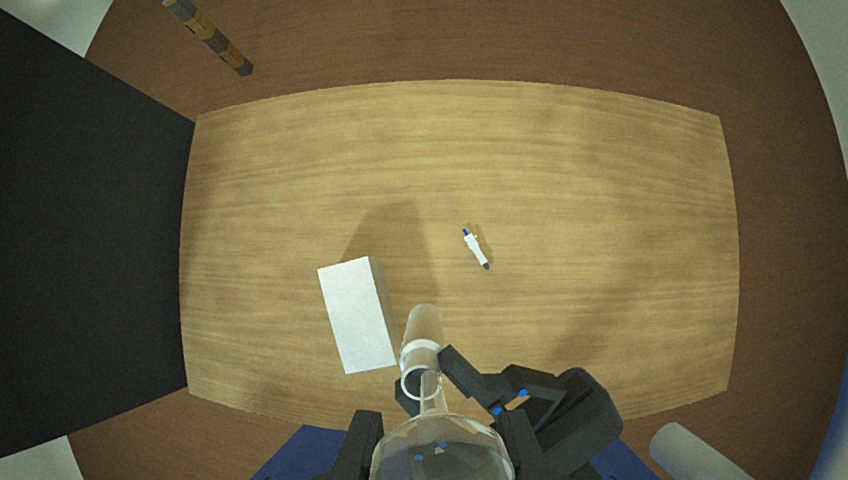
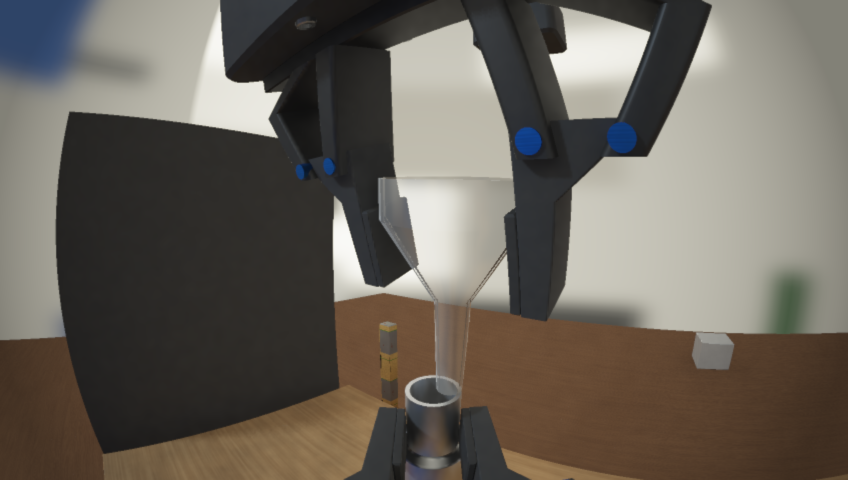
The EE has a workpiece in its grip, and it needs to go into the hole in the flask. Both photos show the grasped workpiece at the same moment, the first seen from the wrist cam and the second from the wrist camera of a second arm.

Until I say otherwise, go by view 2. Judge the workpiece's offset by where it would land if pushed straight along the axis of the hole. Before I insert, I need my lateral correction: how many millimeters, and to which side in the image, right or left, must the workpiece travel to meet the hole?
5 mm, left
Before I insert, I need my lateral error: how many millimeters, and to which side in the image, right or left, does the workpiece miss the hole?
5 mm, right
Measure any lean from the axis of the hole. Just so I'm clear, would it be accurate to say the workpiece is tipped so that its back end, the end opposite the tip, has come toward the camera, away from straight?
Yes
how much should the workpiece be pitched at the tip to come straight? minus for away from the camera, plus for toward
+5°
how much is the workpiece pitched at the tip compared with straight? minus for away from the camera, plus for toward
-5°
